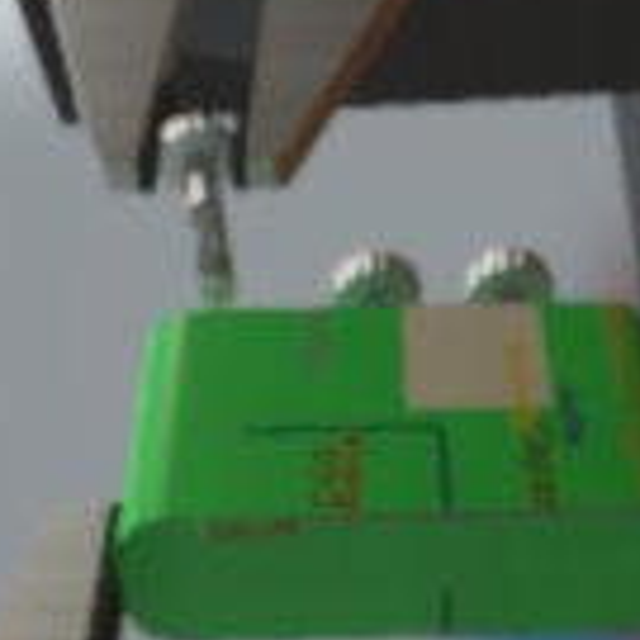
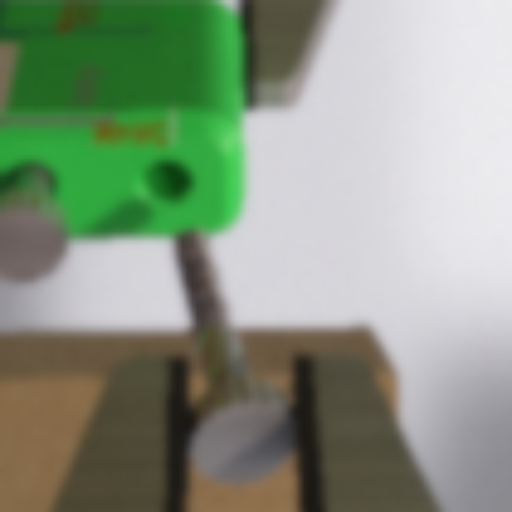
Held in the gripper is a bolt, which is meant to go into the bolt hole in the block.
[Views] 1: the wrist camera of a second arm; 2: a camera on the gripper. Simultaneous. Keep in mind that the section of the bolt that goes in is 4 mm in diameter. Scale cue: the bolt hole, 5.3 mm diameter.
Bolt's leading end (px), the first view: (219, 293)
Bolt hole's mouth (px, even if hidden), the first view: (239, 355)
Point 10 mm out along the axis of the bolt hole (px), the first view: (244, 295)
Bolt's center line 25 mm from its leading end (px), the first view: (199, 169)
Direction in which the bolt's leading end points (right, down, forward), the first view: [0.20, 0.62, -0.76]
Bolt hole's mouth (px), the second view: (165, 183)
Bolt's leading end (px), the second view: (190, 243)
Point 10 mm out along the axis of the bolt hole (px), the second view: (163, 237)
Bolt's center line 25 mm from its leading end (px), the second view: (235, 406)
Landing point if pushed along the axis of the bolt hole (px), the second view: (191, 184)
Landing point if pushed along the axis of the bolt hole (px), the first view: (212, 357)

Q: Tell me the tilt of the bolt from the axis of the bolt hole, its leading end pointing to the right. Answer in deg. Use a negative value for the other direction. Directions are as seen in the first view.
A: 9.3

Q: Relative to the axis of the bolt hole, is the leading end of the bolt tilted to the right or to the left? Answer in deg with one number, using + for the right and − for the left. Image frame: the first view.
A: 9.3

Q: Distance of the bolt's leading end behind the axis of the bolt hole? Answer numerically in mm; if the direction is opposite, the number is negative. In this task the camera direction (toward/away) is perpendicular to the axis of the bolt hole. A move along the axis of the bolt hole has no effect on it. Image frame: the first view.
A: 1

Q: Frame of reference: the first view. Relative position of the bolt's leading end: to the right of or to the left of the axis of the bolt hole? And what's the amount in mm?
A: Left, 3 mm

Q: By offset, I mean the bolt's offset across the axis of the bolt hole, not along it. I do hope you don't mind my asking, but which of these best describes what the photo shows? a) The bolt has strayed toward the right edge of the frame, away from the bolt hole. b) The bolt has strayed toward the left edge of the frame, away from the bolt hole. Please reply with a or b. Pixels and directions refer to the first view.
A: b

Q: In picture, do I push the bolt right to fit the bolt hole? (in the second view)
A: No
